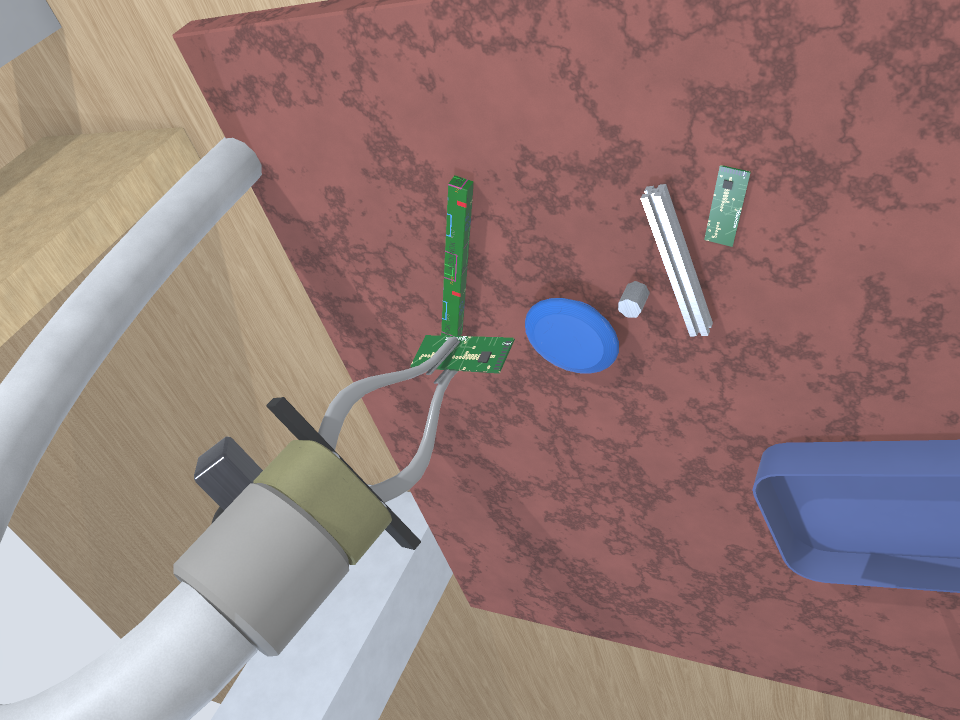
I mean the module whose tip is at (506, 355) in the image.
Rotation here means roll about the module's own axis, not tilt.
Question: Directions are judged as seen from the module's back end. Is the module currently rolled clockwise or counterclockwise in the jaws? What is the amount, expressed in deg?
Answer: Clockwise, 15°

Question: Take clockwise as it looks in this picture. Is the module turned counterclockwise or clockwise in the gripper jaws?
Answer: Counterclockwise
